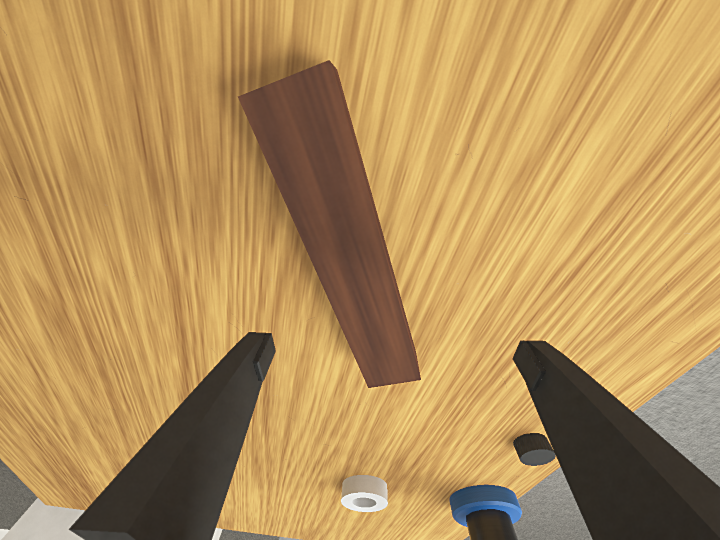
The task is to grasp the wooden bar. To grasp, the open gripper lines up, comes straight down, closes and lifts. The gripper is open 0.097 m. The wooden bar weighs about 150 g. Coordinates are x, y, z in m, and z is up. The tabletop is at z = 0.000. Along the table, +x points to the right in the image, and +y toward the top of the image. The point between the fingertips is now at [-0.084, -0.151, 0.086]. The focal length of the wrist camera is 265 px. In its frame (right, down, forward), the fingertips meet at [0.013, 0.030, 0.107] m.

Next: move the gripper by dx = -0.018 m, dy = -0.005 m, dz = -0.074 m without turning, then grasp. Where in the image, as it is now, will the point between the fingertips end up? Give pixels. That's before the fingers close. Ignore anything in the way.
[357, 264]

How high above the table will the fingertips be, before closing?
0.012 m

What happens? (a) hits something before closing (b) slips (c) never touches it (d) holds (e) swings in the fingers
d
